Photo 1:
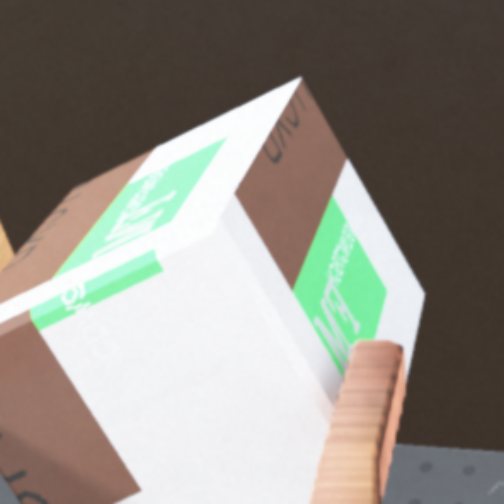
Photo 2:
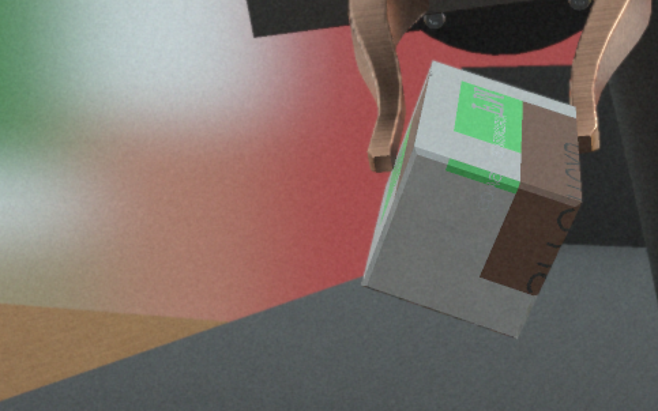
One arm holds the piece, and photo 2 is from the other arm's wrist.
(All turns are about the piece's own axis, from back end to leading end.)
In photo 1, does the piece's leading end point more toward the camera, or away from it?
Away
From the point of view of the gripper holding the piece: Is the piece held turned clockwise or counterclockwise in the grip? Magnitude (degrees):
Counterclockwise, 27 degrees
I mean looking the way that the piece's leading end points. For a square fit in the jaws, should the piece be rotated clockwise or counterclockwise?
Clockwise
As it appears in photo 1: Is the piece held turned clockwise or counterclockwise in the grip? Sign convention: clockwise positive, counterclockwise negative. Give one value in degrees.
-27
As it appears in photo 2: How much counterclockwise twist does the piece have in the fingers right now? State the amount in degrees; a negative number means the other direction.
-27
